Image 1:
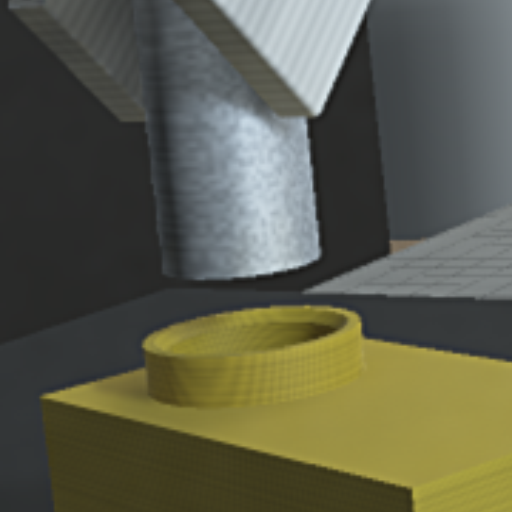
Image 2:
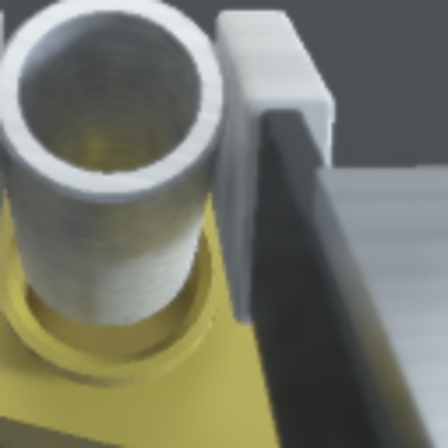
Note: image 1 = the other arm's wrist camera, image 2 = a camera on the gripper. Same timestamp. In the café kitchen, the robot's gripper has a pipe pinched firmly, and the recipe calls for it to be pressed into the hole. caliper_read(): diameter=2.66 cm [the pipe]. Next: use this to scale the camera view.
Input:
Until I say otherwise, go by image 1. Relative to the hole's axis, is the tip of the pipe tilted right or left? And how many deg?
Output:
0°
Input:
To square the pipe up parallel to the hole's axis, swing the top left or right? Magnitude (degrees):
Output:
0°
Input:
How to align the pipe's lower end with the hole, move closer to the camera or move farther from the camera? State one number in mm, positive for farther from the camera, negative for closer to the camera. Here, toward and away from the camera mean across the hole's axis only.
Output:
-0.4
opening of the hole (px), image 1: (251, 330)
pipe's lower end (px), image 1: (241, 262)
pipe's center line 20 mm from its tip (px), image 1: (228, 146)
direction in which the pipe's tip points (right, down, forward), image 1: [0.10, 0.99, 0.11]
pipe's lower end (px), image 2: (106, 242)
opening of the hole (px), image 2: (109, 266)
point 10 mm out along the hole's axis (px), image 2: (109, 246)
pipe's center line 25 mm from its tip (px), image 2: (107, 181)
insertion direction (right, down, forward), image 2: [-0.03, 0.56, 0.83]
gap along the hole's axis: 11.8 mm
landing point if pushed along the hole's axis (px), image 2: (105, 266)
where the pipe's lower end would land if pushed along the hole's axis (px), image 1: (249, 330)
